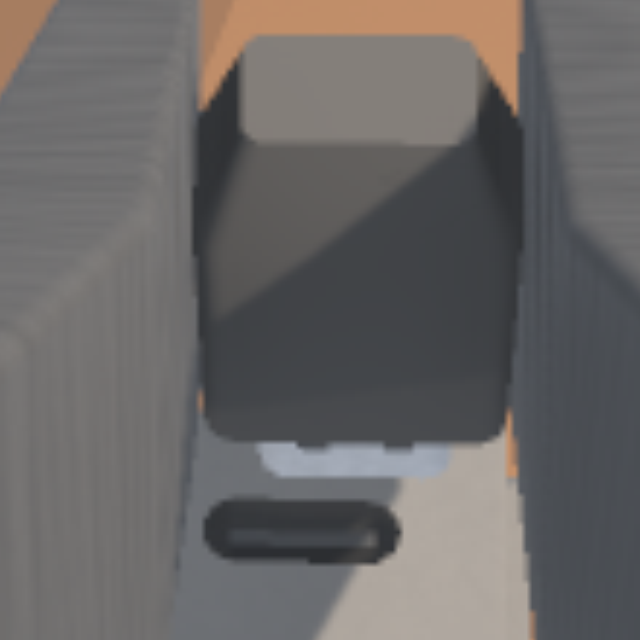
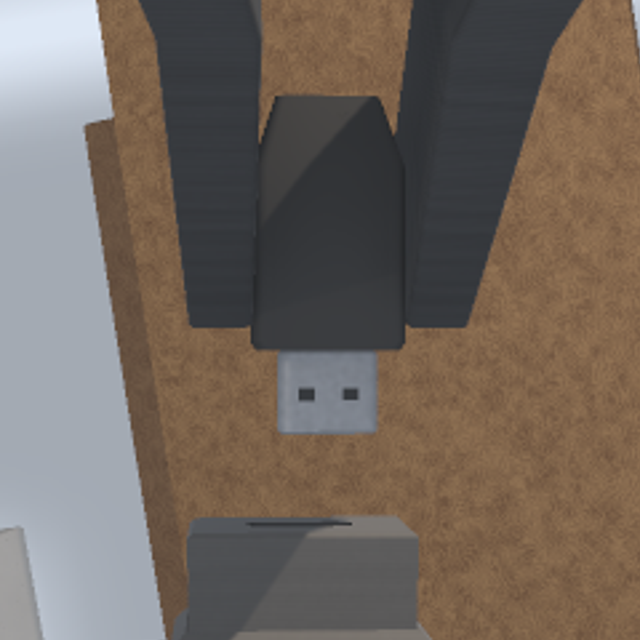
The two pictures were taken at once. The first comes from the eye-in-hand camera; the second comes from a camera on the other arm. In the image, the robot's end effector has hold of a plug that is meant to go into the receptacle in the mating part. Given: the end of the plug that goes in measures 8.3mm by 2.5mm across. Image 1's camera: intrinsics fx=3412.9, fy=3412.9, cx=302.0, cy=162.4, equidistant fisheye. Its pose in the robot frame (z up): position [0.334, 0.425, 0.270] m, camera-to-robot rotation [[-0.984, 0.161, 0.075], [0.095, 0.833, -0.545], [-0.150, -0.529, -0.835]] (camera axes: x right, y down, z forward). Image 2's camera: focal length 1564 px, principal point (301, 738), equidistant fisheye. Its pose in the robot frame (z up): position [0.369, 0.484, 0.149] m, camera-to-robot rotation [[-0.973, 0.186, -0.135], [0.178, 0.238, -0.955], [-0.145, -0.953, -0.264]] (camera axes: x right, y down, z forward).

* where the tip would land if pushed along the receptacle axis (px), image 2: (327, 524)
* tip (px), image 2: (327, 433)
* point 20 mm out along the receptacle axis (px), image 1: (298, 306)

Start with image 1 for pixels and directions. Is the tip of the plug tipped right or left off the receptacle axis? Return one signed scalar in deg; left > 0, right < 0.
0
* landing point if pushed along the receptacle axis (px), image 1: (354, 534)
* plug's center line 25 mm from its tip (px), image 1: (358, 136)
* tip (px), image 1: (355, 455)
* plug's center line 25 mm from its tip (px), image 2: (326, 137)
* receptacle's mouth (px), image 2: (299, 524)
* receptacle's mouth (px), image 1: (301, 531)
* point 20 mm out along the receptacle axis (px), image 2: (298, 286)
